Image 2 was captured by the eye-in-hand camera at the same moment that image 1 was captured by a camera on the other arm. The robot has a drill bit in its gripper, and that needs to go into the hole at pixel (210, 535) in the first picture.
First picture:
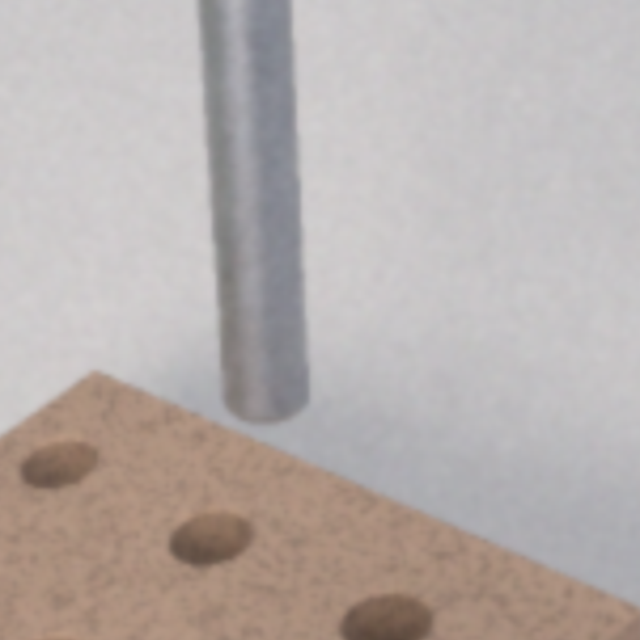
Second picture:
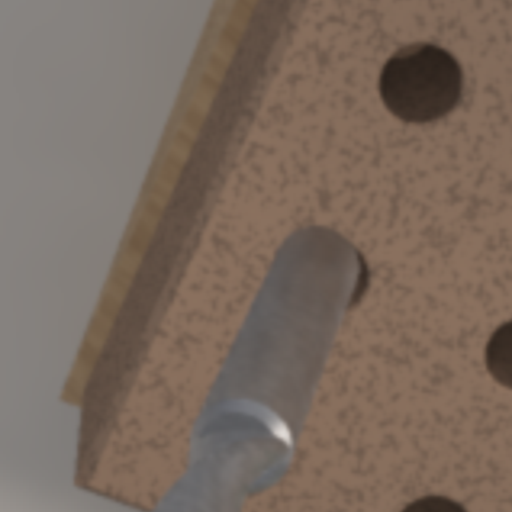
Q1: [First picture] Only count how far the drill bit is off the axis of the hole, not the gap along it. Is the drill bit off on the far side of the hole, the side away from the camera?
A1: No
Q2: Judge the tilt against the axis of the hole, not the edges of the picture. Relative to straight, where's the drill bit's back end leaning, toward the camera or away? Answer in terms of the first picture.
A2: It's leaning away from the camera.
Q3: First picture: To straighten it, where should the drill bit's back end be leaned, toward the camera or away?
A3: It should be leaned toward the camera.
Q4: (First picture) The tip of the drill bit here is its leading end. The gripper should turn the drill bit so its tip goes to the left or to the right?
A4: So the tip goes to the right.
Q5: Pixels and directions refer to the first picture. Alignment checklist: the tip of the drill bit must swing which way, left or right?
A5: right
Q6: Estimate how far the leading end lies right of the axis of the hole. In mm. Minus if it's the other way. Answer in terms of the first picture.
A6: 7.6
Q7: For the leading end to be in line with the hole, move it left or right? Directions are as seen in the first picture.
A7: left
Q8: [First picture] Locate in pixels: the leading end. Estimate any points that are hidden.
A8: (267, 408)
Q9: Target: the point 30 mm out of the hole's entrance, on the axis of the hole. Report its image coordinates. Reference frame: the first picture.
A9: (153, 279)
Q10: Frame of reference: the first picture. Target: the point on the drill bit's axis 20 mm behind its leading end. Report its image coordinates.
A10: (255, 205)
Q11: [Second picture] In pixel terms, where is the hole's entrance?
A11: (327, 278)
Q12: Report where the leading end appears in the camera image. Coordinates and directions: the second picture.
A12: (318, 262)
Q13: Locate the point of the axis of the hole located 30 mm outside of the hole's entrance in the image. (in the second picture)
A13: (349, 404)
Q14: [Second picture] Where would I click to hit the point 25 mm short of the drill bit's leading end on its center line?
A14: (276, 361)
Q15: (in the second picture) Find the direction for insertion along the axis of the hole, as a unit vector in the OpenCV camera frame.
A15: [-0.02, -0.34, 0.94]
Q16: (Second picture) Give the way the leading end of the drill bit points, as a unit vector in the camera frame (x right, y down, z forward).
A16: [0.18, -0.30, 0.93]
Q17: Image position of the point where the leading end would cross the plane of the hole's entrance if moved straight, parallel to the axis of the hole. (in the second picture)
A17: (309, 208)
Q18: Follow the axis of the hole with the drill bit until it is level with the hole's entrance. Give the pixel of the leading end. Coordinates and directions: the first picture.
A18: (290, 530)
